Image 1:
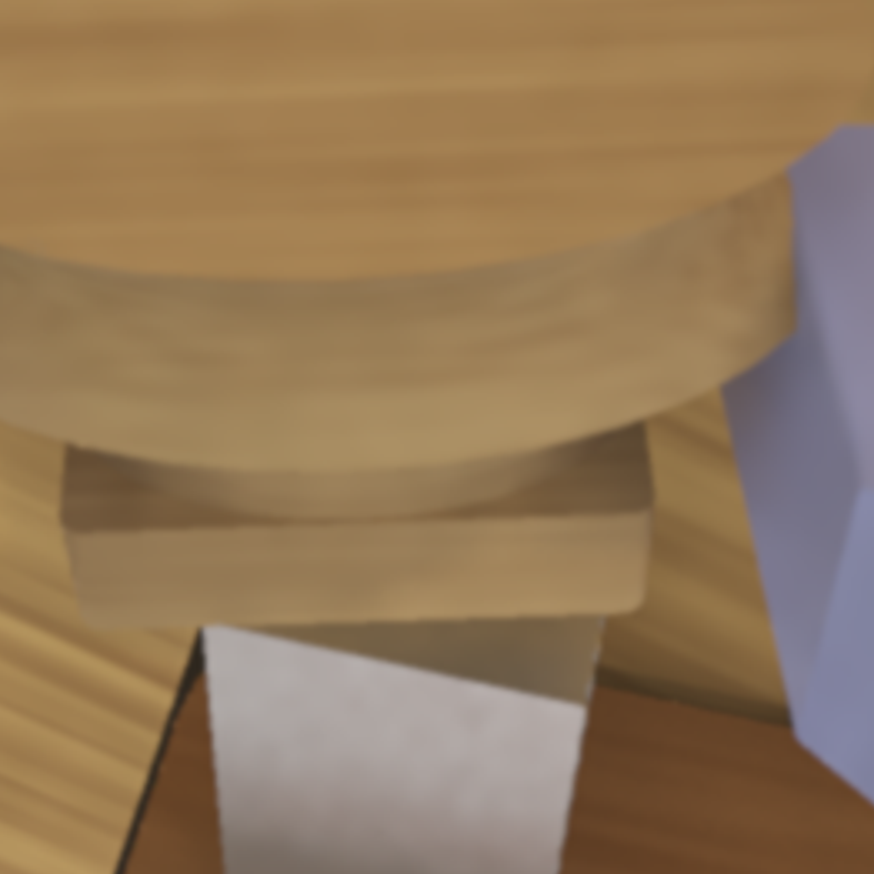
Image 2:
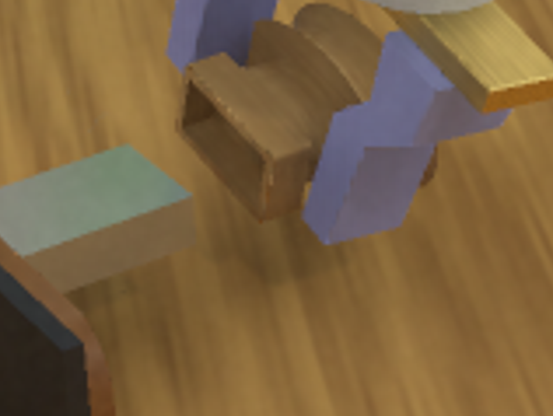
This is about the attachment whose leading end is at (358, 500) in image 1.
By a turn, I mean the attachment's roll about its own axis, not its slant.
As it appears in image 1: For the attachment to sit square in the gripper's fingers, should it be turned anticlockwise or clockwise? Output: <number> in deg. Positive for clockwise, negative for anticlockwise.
0
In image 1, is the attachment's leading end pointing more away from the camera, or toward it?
away
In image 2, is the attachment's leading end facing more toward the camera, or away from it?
toward
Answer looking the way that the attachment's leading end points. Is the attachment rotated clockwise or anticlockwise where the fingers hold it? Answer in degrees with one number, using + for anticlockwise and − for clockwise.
0
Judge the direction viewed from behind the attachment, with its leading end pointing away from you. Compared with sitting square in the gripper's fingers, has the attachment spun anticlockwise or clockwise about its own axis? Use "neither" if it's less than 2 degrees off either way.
neither
